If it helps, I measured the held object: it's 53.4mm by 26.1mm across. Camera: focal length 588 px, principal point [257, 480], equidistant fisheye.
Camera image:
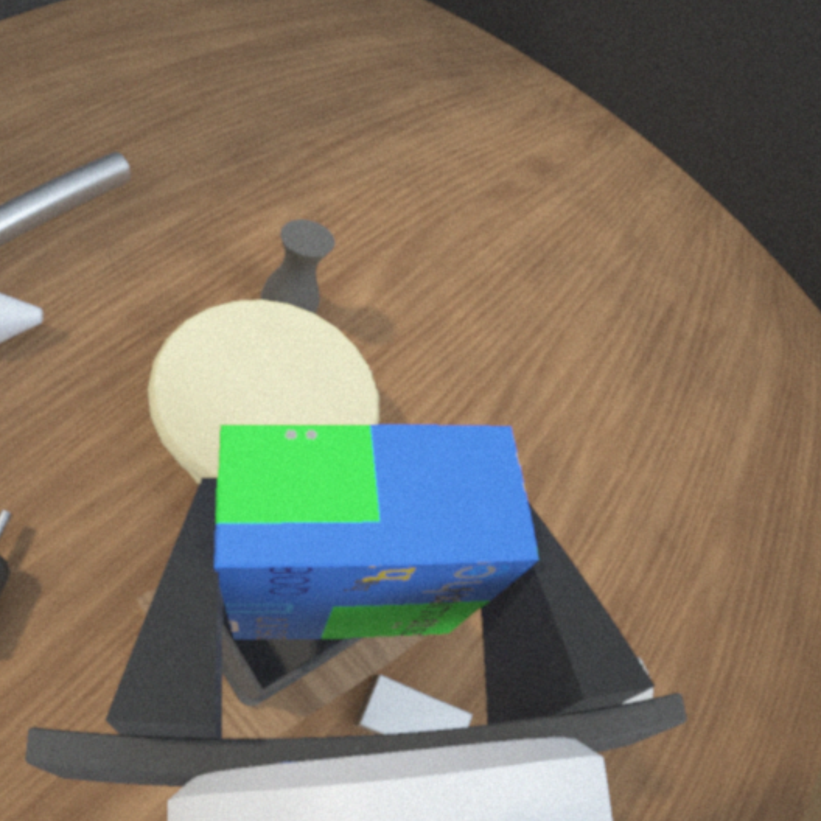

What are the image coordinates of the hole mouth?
[321, 593]

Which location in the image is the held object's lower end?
[341, 587]

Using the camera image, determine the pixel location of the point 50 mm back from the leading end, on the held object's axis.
[373, 504]

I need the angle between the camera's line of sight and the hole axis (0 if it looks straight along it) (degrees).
20°

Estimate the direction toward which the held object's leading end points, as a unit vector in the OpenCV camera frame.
[0.02, 0.46, 0.89]

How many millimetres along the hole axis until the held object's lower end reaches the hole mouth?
12.4 mm

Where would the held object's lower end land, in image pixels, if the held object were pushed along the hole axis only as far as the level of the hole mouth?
[328, 598]

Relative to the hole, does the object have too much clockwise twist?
Yes.

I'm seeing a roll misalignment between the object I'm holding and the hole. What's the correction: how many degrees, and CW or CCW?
32° CCW

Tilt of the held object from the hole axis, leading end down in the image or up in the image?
down

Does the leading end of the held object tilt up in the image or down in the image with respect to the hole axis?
down

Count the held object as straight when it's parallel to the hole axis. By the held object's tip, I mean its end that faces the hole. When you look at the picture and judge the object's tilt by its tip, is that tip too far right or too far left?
The tip is too far right.

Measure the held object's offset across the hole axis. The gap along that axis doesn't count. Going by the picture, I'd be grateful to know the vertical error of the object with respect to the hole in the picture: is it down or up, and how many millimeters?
Down, 1.4 mm

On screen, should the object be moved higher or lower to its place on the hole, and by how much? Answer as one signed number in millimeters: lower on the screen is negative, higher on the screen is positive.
+1.4 mm

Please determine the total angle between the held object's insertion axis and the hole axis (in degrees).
10°
